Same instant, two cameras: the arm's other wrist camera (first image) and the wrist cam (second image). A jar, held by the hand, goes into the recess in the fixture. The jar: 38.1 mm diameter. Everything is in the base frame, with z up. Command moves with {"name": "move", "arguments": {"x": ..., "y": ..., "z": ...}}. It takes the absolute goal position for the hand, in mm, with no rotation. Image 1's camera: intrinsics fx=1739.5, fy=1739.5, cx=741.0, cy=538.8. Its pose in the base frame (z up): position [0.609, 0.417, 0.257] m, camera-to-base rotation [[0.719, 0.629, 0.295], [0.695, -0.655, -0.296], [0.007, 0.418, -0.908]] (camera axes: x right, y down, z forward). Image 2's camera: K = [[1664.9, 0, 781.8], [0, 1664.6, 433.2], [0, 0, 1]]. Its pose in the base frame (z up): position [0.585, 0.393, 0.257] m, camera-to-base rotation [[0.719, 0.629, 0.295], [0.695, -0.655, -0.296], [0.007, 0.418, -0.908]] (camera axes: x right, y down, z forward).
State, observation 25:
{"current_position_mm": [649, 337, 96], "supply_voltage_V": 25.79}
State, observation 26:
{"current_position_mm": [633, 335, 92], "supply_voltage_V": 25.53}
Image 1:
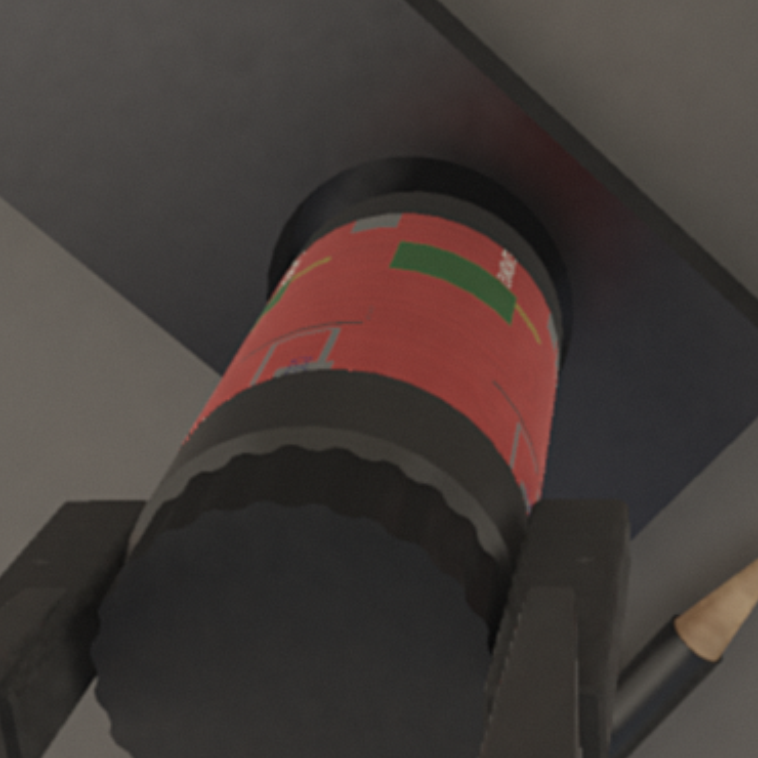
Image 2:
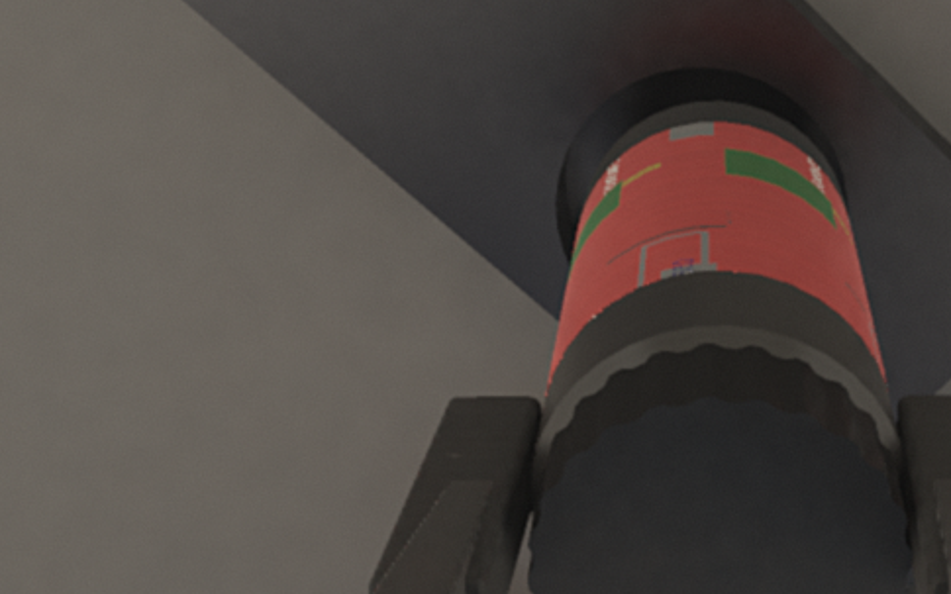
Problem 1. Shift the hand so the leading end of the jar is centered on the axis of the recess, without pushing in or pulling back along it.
{"name": "move", "arguments": {"x": 632, "y": 333, "z": 92}}
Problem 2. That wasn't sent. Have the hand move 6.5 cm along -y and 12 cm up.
{"name": "move", "arguments": {"x": 633, "y": 270, "z": 212}}
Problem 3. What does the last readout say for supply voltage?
25.53 V
